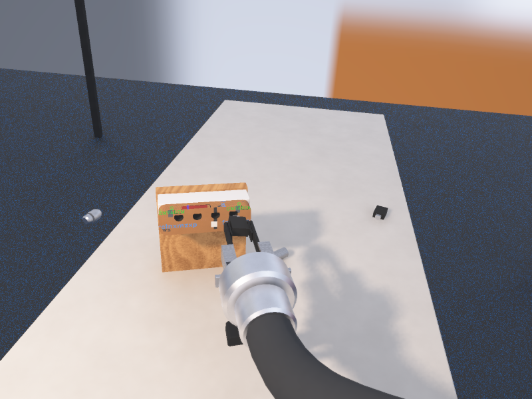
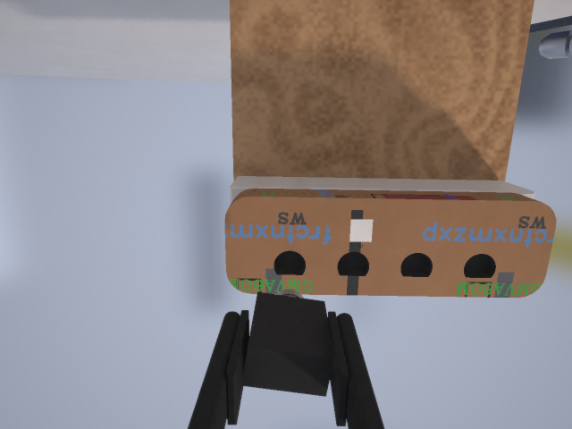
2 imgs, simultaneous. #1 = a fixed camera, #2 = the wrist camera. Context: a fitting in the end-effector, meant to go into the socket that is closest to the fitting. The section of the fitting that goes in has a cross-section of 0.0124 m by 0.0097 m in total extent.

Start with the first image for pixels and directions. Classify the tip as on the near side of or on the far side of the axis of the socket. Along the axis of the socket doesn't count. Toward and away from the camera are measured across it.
near side
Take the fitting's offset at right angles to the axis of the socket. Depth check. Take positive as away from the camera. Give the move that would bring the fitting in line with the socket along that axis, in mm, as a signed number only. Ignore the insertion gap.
+6.0
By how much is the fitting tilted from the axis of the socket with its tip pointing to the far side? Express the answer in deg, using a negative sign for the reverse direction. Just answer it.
1
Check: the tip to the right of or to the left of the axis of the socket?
right
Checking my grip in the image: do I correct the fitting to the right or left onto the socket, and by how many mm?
Left, 1.8 mm
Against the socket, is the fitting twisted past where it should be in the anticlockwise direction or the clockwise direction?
clockwise
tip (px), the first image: [235, 217]
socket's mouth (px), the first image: [233, 213]
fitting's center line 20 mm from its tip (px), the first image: [237, 224]
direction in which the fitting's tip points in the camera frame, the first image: [-0.21, -0.46, 0.86]
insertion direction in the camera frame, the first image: [-0.21, -0.48, 0.85]
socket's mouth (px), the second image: [289, 265]
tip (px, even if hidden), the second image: [288, 303]
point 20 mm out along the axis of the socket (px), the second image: [289, 285]
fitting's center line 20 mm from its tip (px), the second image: [288, 332]
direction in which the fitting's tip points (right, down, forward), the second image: [0.00, -0.29, 0.96]
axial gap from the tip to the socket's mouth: 22.2 mm
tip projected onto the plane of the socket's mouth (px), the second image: [289, 279]
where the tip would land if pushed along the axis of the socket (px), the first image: [233, 210]
